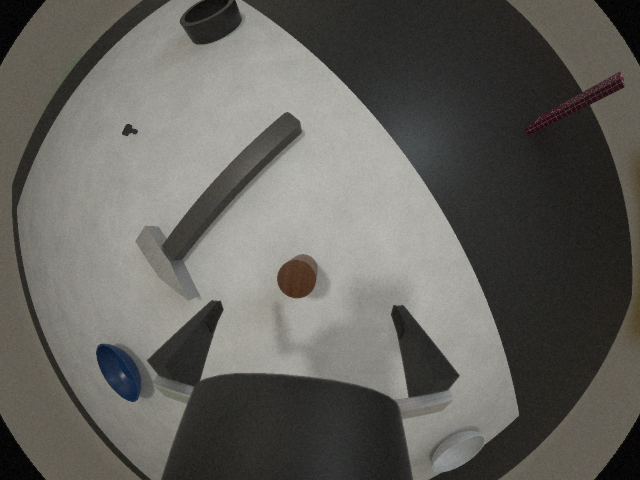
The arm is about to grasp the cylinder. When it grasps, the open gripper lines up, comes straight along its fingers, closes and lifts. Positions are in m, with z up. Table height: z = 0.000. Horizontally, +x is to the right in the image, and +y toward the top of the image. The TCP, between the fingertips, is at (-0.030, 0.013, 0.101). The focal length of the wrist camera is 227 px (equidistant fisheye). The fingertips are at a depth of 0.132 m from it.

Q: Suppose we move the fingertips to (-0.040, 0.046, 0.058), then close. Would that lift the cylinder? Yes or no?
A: No

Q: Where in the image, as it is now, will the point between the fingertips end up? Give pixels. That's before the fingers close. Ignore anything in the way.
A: (296, 252)
